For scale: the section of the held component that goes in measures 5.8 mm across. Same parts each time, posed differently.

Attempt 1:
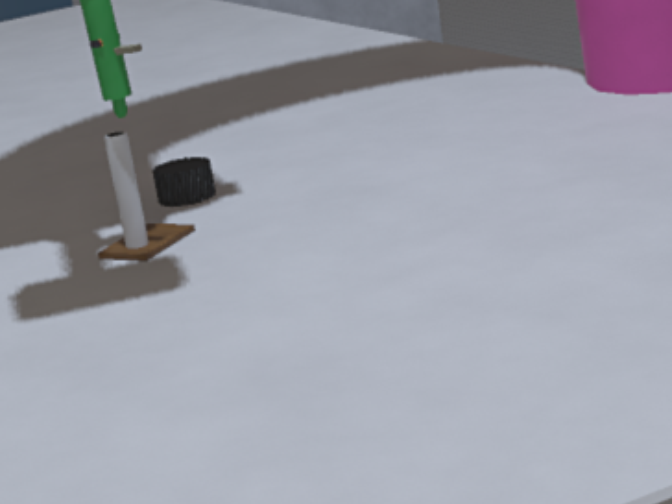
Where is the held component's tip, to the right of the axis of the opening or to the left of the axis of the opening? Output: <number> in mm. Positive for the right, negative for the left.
4.1
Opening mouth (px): (115, 134)
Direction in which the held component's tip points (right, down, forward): [0.20, 0.94, 0.29]

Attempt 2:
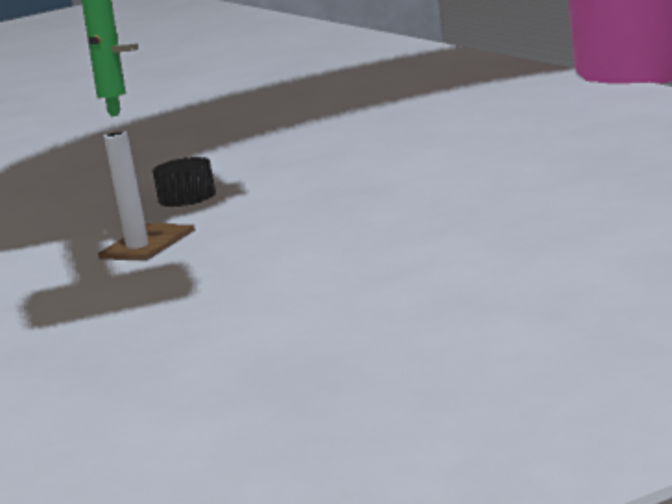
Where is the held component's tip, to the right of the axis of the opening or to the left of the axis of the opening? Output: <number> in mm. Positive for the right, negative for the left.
1.2
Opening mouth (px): (115, 134)
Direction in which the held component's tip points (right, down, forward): [0.13, 0.97, 0.22]

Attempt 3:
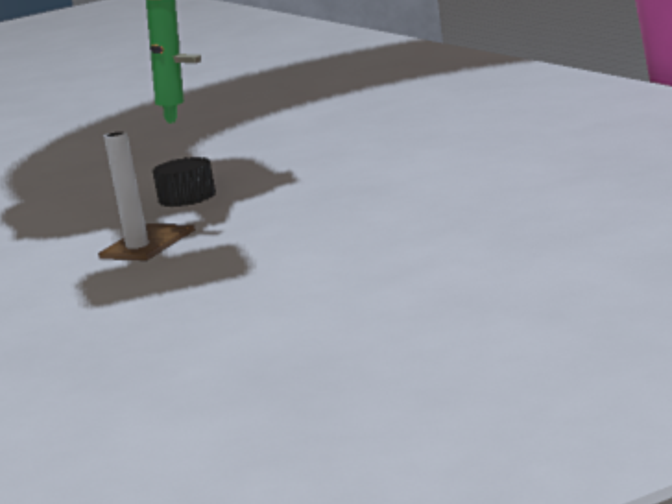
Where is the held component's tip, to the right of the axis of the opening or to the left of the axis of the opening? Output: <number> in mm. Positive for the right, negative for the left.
23.5
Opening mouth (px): (115, 134)
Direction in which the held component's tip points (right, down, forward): [0.06, 0.93, 0.35]
